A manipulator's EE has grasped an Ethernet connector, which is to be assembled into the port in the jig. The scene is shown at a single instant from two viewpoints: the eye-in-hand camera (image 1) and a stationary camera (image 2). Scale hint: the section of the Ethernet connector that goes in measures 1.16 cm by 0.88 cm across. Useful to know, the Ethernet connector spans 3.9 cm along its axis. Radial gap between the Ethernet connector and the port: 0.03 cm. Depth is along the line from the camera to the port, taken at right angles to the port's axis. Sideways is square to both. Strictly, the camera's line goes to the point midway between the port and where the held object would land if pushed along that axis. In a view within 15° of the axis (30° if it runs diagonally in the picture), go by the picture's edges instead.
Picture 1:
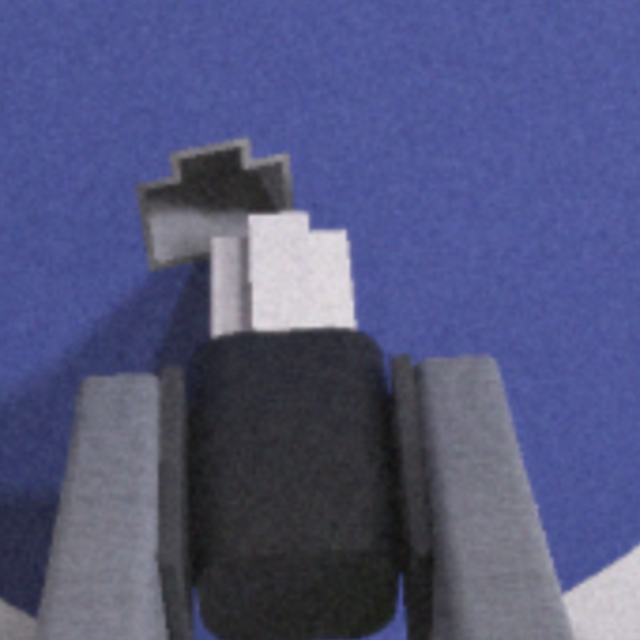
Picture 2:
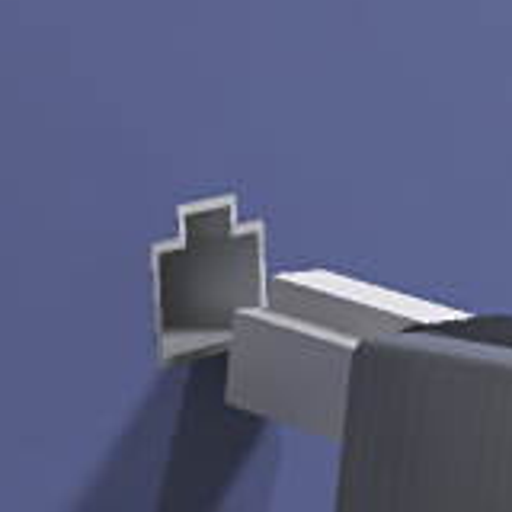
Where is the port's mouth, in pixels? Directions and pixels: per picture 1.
(218, 212)
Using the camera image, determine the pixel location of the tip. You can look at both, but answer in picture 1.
(280, 262)
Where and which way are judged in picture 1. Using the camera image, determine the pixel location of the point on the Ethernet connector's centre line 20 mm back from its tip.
(288, 419)
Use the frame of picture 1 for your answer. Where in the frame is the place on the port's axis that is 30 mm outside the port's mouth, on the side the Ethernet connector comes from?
(299, 395)
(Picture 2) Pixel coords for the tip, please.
(286, 348)
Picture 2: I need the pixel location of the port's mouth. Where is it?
(210, 293)
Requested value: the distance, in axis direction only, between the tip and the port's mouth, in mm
3
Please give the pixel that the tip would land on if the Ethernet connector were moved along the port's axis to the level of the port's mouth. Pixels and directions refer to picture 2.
(249, 346)
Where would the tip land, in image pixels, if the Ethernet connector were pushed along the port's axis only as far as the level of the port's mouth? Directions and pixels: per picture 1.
(272, 246)
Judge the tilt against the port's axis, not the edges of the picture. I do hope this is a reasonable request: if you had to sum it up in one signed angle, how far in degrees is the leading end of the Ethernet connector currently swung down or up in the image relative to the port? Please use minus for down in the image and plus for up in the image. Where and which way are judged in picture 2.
+11°
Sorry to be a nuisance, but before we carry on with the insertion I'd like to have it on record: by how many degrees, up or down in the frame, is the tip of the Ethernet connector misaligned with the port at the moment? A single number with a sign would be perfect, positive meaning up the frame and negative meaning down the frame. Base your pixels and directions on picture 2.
+11°
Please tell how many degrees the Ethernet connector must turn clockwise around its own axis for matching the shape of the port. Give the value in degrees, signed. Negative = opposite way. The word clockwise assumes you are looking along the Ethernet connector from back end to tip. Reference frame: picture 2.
-2
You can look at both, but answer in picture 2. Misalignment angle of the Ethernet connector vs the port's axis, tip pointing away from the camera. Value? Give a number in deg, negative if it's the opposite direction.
11
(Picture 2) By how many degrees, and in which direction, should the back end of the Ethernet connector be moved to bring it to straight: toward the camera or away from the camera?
11°, away from the camera
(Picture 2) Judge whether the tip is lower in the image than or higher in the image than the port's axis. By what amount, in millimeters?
4 mm lower
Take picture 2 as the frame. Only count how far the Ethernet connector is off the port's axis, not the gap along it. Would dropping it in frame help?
No
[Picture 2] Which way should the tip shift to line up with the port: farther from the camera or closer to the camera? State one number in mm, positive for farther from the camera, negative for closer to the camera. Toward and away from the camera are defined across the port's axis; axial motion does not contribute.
-5
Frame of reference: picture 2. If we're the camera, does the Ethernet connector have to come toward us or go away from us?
toward us
